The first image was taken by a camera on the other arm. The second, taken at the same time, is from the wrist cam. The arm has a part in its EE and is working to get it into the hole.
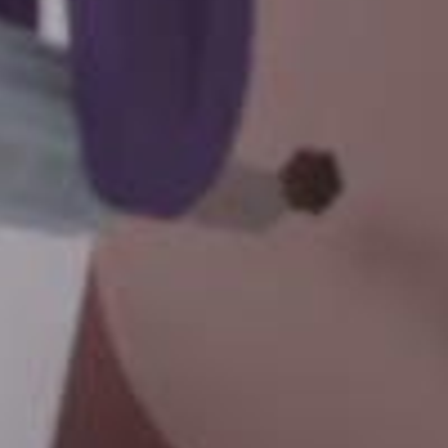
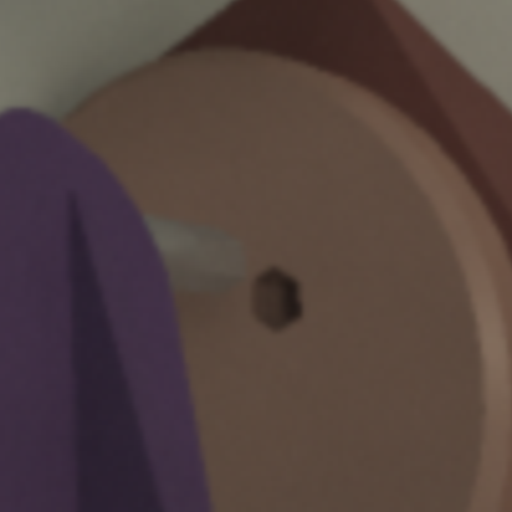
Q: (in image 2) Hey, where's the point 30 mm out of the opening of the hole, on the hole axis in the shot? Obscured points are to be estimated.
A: (129, 281)
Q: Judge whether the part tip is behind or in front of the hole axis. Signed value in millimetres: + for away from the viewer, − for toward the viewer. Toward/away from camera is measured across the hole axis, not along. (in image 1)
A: 0.6
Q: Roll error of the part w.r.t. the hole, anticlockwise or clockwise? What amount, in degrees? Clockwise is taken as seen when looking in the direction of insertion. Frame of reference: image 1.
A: 0.0°
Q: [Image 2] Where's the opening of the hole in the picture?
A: (275, 299)
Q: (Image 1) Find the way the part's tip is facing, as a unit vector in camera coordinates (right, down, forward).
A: [0.42, 0.16, 0.89]
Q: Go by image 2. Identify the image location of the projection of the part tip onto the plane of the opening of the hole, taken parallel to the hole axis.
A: (267, 267)
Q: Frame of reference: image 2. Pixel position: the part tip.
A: (222, 261)
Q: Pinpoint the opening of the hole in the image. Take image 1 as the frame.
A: (310, 181)
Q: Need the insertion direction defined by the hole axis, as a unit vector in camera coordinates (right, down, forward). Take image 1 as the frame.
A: [0.42, 0.16, 0.89]
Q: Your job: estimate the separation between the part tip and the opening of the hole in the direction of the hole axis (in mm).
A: 10.0
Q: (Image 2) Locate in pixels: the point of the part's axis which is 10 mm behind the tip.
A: (174, 254)
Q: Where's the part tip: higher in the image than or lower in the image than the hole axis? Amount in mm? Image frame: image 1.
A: 3.3 mm lower
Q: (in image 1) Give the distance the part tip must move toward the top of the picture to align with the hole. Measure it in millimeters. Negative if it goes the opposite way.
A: 3.3
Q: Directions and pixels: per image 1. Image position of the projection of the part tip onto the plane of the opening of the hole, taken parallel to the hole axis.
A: (295, 213)
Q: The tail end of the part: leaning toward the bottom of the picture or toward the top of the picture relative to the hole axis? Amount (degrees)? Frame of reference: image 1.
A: 0.0°
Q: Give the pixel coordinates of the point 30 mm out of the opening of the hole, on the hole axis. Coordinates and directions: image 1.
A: (188, 142)
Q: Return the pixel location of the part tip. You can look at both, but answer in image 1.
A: (256, 202)
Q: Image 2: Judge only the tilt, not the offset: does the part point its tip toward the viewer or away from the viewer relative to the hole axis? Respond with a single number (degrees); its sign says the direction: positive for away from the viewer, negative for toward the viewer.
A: 0.0
